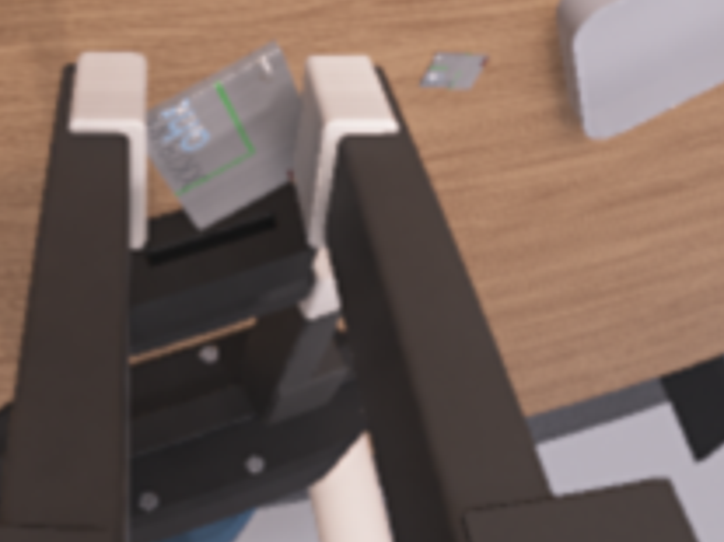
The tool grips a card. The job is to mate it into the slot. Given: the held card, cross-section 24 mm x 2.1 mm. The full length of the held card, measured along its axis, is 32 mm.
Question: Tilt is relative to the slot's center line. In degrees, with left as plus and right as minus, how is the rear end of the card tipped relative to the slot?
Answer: +20°
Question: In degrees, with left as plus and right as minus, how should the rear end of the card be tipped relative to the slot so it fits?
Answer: -20°
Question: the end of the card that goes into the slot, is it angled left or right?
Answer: right
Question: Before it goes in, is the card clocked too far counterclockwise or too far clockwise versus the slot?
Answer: counterclockwise
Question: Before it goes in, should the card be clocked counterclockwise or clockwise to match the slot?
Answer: clockwise
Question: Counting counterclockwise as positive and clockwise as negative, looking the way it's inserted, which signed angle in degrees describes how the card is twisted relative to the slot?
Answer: 3°
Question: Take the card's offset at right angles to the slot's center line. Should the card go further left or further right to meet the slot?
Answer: left
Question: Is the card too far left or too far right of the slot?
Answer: right
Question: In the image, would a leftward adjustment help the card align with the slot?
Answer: Yes
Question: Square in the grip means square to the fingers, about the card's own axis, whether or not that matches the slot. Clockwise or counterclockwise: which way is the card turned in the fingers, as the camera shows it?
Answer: counterclockwise
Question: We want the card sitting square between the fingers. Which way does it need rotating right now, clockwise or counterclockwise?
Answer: It needs rotating clockwise, by 22°.
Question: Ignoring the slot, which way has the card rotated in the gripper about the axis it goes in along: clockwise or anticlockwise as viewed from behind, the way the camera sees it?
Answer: anticlockwise
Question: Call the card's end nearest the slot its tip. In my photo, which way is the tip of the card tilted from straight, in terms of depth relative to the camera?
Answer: Away from the camera
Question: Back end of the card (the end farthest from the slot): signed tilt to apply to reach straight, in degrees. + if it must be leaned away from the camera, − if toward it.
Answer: 5°
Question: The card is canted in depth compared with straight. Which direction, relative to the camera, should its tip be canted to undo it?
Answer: Toward the camera
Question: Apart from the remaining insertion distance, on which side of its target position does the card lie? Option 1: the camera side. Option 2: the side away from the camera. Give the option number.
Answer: 2
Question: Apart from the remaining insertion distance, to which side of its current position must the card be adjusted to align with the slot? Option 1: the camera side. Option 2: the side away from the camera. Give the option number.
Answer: 1
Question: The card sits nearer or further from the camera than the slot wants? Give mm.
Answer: Further, 3 mm.
